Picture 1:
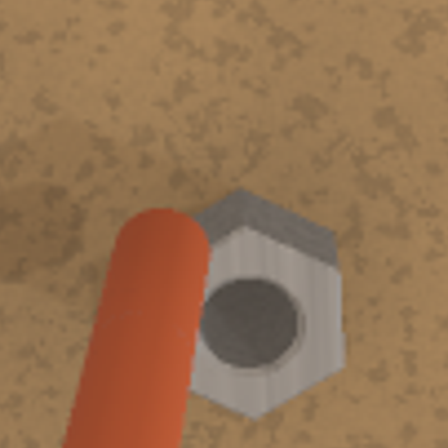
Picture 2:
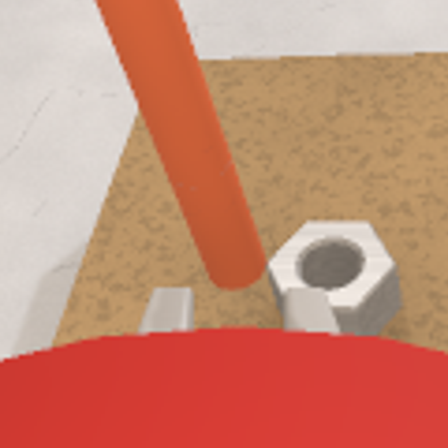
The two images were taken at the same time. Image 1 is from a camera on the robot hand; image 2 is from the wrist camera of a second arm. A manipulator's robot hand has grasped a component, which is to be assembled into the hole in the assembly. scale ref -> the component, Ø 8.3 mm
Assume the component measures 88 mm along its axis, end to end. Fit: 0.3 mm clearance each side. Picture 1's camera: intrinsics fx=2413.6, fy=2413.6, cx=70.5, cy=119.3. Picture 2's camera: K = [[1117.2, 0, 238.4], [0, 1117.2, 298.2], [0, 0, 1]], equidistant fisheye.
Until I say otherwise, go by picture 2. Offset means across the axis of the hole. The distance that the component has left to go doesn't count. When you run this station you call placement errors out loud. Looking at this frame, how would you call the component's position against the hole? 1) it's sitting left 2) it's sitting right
1

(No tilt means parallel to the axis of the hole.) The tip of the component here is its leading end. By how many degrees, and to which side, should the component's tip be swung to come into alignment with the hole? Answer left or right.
2 degrees, left

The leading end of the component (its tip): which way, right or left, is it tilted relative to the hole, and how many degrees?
Right, 2°

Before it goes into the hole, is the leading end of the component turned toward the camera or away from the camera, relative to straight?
away

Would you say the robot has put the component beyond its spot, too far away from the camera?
No

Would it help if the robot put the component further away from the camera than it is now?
Yes
